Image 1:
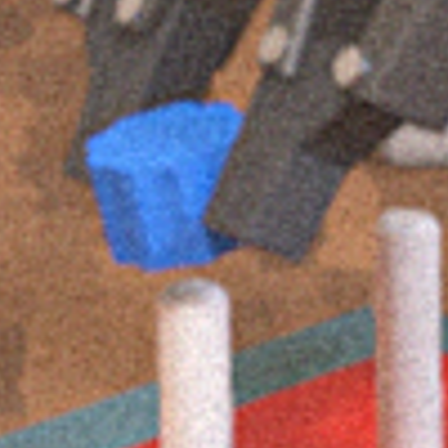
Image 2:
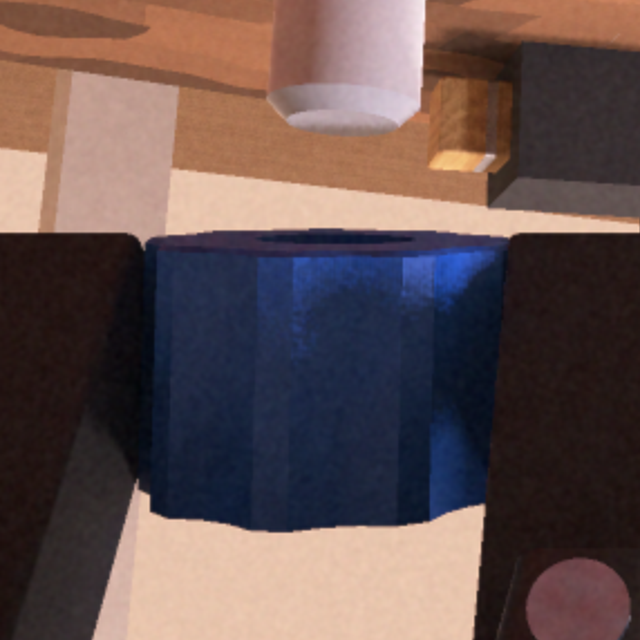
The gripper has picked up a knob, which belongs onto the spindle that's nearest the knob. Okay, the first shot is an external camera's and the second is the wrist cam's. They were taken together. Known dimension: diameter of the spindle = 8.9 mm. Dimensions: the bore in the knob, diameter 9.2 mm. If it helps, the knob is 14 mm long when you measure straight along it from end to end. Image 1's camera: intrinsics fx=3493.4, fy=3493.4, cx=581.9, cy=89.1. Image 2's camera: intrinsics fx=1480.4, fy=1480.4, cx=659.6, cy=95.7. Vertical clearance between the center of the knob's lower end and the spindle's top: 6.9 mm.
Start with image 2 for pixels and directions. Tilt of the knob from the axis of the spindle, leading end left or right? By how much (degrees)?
left, 2°

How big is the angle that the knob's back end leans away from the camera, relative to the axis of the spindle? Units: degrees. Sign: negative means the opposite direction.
13

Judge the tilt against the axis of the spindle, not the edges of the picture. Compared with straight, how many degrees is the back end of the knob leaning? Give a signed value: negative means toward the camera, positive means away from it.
+13°

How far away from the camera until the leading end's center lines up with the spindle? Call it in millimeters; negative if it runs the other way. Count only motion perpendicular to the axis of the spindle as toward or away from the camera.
0
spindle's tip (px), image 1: [192, 287]
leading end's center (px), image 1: [191, 236]
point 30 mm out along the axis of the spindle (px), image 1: [186, 60]
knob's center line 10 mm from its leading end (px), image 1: [174, 165]
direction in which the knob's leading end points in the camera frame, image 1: [0.18, 0.91, 0.37]
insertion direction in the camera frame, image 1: [0.00, 0.97, 0.23]
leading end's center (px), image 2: [336, 238]
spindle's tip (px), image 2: [342, 123]
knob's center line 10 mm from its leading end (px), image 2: [332, 412]
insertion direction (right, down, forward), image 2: [0.01, -0.97, 0.26]
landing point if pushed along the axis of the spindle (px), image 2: [343, 123]
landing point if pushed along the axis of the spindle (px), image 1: [192, 287]
